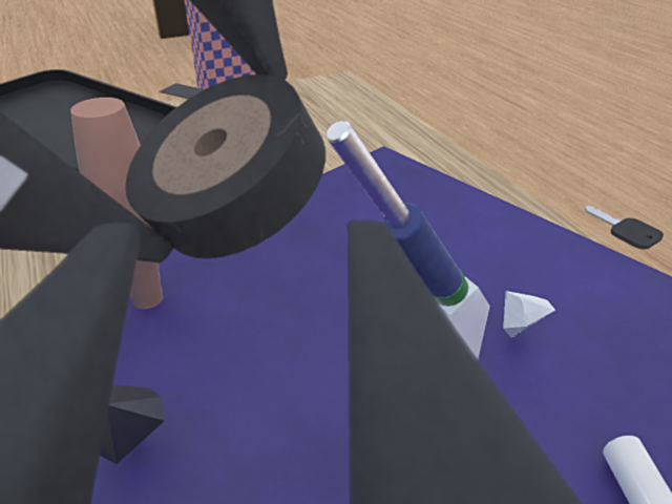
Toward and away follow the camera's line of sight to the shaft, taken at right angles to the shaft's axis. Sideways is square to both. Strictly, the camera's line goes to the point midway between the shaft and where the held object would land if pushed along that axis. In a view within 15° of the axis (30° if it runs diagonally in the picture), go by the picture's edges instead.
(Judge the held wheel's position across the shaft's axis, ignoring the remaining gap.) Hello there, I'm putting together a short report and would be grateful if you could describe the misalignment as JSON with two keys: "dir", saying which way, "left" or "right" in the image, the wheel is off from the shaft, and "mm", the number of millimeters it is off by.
{"dir": "left", "mm": 27.4}
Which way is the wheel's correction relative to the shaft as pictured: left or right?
Right
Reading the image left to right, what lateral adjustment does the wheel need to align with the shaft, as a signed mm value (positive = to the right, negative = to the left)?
+27.4 mm
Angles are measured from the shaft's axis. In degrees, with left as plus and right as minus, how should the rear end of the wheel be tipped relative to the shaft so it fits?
+6°
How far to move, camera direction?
2.0 mm away from the camera.
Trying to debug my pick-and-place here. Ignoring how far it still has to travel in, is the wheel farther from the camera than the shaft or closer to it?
Closer
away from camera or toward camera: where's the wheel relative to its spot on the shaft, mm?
toward camera, 2.0 mm
